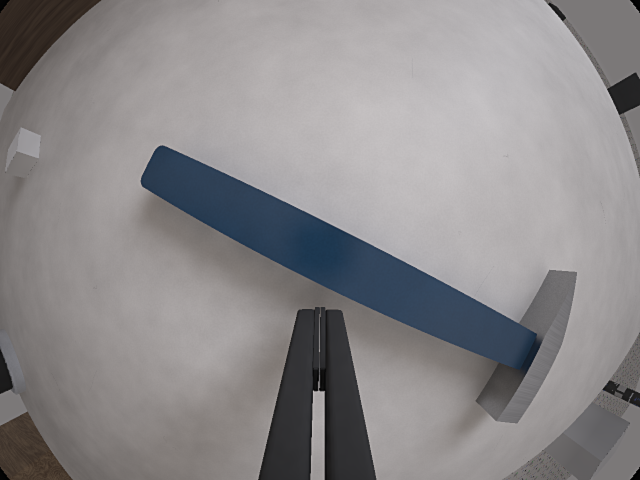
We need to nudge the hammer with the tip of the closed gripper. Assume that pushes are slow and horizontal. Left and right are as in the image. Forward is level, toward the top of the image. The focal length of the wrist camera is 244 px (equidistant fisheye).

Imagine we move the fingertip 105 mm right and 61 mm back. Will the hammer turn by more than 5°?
Yes

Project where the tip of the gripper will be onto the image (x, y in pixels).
(506, 401)

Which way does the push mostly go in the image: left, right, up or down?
right

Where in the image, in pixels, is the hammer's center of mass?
(515, 351)

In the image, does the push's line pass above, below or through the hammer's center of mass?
Below it
